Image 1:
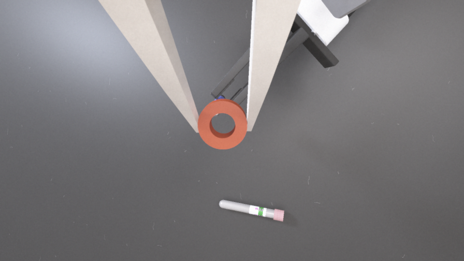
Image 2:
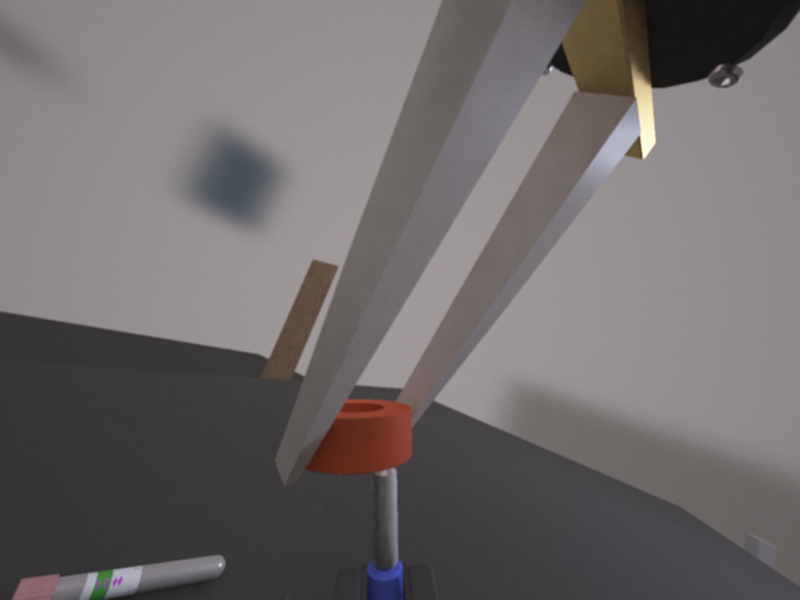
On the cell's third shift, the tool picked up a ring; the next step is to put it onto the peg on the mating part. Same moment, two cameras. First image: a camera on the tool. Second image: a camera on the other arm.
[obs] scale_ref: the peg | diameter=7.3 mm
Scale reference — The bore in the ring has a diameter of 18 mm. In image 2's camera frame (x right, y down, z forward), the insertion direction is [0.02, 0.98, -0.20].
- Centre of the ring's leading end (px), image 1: (223, 121)
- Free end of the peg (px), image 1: (215, 111)
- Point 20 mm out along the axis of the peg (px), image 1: (213, 118)
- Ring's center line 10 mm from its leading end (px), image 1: (222, 124)
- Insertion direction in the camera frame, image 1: [0.01, -0.28, 0.96]
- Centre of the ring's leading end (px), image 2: (353, 453)
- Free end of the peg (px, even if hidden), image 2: (384, 466)
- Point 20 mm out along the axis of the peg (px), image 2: (383, 395)
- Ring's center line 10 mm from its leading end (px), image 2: (354, 417)
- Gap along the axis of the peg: 3.9 mm
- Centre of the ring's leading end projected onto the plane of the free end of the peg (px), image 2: (353, 467)
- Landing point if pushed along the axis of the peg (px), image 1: (223, 120)
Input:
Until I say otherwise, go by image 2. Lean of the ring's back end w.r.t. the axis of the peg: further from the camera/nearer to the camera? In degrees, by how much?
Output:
Nearer, 1 deg
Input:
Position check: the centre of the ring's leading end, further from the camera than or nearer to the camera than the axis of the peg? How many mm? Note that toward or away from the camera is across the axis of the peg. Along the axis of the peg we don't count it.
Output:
Further, 1.0 mm
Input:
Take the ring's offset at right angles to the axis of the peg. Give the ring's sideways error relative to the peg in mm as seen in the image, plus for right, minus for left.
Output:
-9.0 mm
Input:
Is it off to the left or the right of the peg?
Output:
left
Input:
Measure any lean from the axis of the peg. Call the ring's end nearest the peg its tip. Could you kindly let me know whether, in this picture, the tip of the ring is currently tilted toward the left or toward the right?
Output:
The tip is tilted toward the left.
